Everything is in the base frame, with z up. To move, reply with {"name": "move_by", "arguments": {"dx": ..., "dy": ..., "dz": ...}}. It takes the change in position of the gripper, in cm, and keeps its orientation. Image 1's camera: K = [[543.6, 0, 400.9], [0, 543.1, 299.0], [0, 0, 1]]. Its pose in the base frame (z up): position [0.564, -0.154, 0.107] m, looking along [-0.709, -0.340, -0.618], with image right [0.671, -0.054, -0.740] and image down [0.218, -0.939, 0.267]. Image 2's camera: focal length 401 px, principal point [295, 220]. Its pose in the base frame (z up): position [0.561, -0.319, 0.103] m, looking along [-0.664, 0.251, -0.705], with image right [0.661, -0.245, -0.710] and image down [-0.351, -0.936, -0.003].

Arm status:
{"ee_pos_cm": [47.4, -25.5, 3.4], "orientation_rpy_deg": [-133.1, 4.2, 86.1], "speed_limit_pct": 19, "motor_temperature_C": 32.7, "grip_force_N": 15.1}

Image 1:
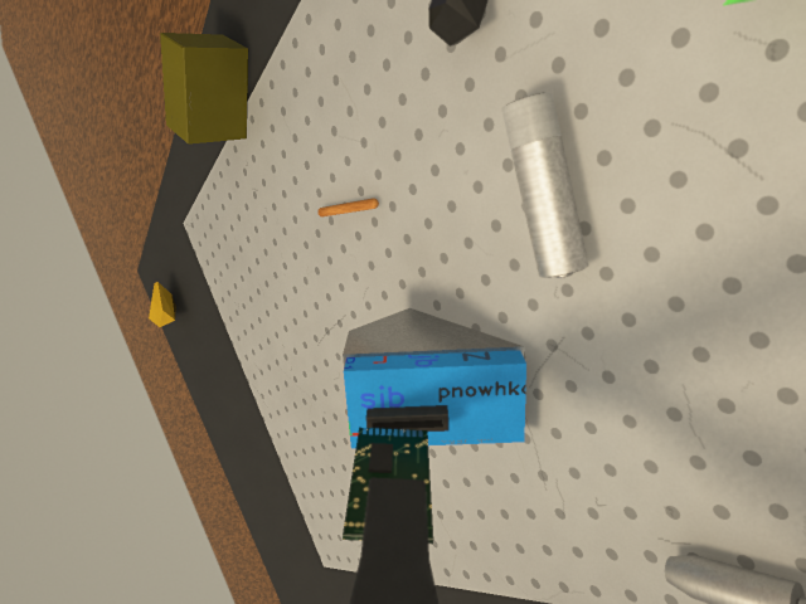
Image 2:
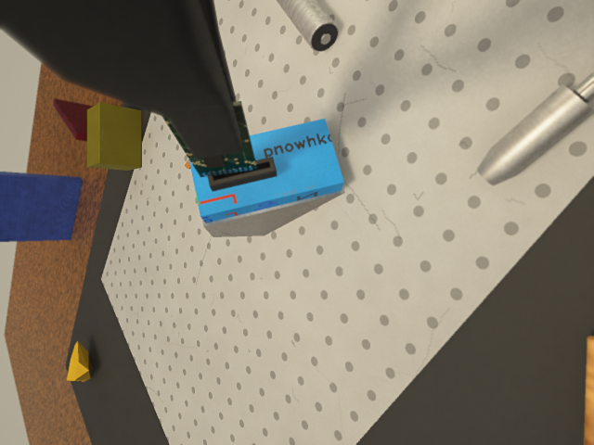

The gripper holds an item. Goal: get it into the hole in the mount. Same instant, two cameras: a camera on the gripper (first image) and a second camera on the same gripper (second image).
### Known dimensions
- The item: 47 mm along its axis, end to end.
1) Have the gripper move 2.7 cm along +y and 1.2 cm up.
{"name": "move_by", "arguments": {"dx": 0.0, "dy": 2.7, "dz": 1.2}}

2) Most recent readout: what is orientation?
[-133.1, 4.2, 86.1]
